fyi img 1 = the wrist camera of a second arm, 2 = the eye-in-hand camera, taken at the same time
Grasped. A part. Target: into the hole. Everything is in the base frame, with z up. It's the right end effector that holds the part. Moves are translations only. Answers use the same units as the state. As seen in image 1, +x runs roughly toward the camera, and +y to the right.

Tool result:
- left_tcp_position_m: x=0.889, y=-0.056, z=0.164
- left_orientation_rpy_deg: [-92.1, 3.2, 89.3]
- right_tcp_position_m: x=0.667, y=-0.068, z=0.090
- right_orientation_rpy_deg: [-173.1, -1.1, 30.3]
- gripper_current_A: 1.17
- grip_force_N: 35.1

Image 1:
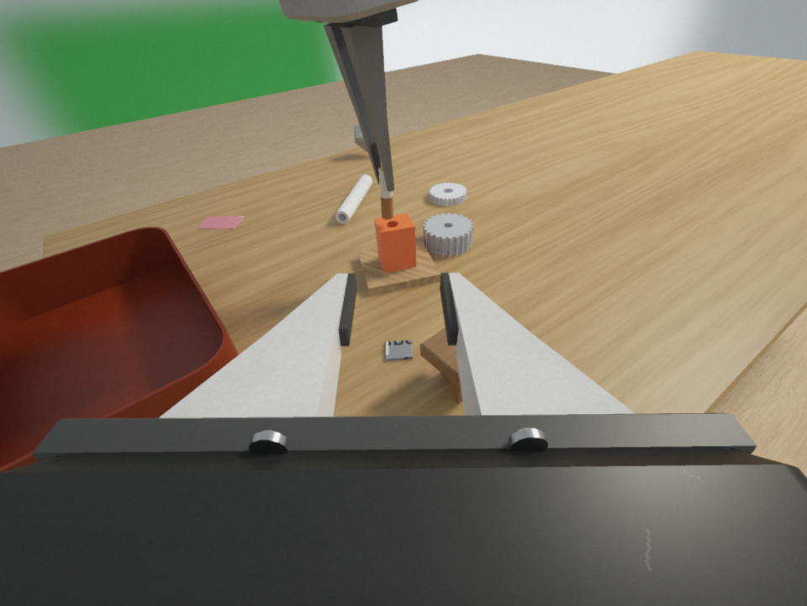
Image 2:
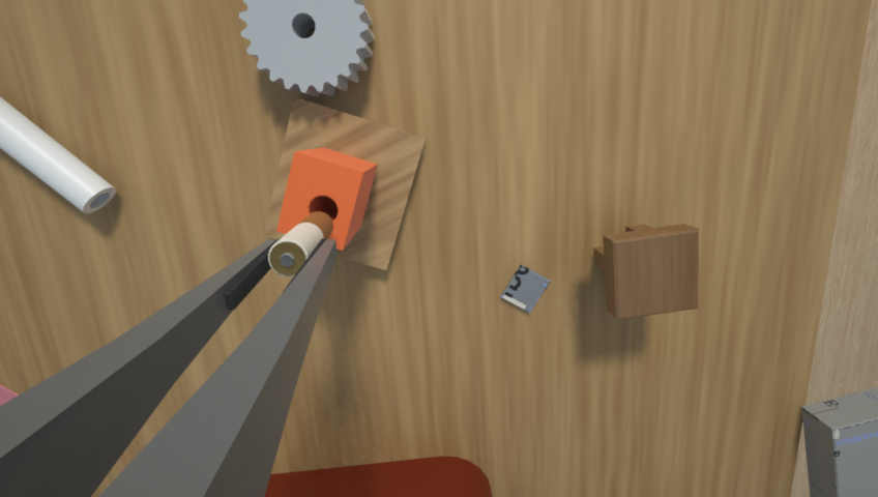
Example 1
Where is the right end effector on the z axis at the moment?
0.090 m
